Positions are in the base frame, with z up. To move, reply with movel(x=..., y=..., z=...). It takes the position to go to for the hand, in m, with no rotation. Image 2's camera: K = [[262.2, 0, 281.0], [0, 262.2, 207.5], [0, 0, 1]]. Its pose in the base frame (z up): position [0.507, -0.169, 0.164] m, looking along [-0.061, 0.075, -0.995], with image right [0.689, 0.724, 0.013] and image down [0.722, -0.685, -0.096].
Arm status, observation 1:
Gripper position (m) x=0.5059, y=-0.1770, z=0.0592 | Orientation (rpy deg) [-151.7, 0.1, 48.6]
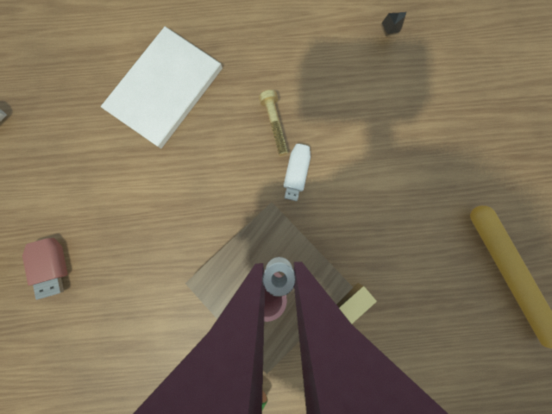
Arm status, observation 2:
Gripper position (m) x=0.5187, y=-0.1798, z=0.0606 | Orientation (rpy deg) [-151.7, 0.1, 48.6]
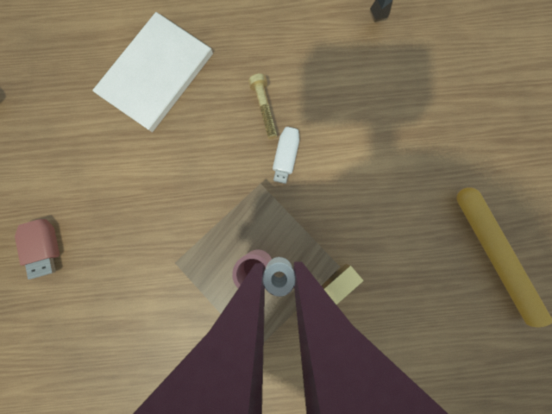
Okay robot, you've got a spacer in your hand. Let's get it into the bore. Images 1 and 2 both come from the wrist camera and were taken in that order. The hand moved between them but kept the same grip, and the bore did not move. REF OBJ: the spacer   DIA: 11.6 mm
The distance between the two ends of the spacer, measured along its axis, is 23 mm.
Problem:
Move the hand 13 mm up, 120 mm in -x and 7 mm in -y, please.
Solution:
movel(x=0.3987, y=-0.1868, z=0.0736)

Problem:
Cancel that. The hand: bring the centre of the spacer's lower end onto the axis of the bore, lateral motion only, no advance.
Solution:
movel(x=0.5118, y=-0.1900, z=0.0606)

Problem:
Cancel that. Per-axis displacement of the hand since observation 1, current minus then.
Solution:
x=0.0128, y=-0.0028, z=0.0014
